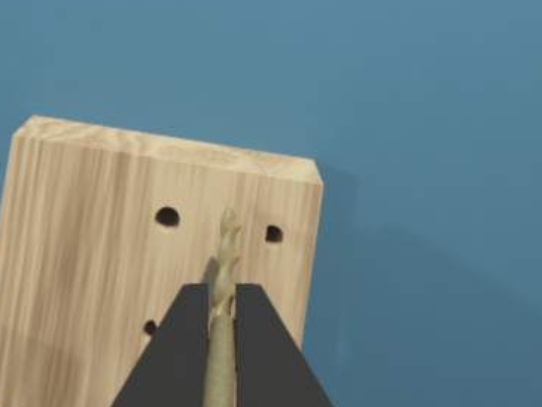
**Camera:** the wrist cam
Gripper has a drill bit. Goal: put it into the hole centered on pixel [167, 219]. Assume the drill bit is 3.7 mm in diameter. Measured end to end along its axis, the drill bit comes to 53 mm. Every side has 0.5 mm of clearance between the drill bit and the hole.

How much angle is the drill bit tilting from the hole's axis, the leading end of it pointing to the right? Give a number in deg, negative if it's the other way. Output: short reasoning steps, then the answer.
Leading end at [231, 216]
30 mm back along its center line: [223, 328]
If it were straight, that would be at [234, 304]
The difference has a component of 9.3 px to the left
At about 7.45 px/mm, that's 9.3 / 7.45 = 1.2 mm
Its back end leans asin(1.2 / 30) = 2° that way, so its leading end points to the right
Final answer: 2
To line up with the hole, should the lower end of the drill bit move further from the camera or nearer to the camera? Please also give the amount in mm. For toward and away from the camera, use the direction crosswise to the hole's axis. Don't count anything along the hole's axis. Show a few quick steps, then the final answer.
Leading end at [231, 216], hole at [167, 219]
Gap along the axis ≈ 6.5 mm
Pushed straight in, it lands at [231, 202]
Its miss has a component of 22.5 px nearer to the camera
Scale that way ≈ 5.59 px/mm
Offset = 22.5 / 5.59 = 4.0 mm
Final answer: Further, 4.0 mm
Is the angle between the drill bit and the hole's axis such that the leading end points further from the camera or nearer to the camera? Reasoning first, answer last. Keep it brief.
Leading end at [231, 216]
30 mm back along its center line: [223, 328]
If it were straight, that would be at [234, 304]
The difference has a component of 25.9 px further from the camera
At about 7.81 px/mm, that's 25.9 / 7.81 = 3.3 mm
Its back end leans asin(3.3 / 30) = 6° that way, so its leading end points nearer to the camera
Final answer: Nearer
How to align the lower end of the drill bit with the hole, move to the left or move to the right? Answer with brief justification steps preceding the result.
Leading end at [231, 216], hole at [167, 219]
Gap along the axis ≈ 6.5 mm
Pushed straight in, it lands at [231, 202]
Its miss has a component of 62.4 px to the right
Scale that way ≈ 5.39 px/mm
Offset = 62.4 / 5.39 = 11.6 mm
Final answer: Left
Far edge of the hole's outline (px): [166, 233]
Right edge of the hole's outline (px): [179, 220]
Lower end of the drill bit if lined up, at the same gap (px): [164, 234]
